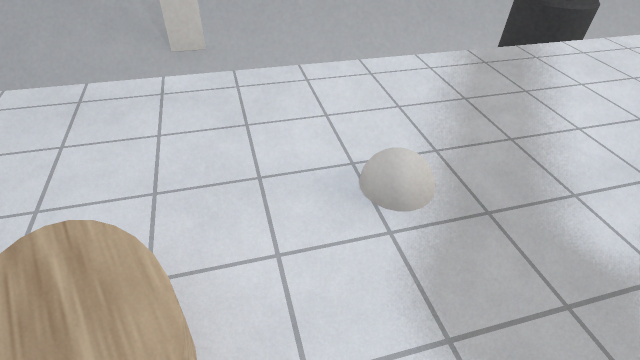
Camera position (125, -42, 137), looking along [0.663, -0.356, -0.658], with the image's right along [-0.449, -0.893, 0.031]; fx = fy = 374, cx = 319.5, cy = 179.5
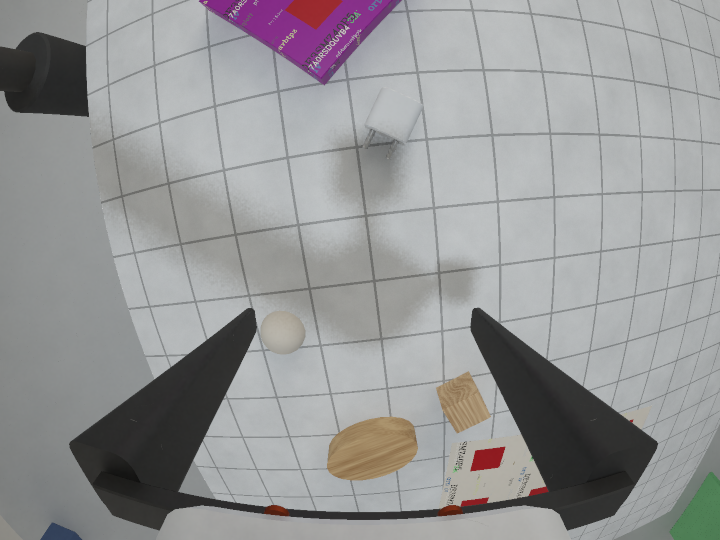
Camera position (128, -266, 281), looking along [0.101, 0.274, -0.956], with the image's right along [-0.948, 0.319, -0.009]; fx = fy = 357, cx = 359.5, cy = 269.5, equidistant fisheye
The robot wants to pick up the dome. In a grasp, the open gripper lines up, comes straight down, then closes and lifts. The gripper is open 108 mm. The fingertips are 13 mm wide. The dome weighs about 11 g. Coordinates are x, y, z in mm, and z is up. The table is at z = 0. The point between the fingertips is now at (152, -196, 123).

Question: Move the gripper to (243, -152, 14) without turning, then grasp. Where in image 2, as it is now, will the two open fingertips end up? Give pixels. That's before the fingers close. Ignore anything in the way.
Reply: (220, 337) and (340, 341)

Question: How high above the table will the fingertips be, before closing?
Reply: 14 mm

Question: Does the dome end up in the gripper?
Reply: No

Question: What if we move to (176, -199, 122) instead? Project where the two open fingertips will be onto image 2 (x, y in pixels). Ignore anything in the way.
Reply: (215, 325) and (424, 327)

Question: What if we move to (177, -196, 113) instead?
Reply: (221, 323) and (420, 325)
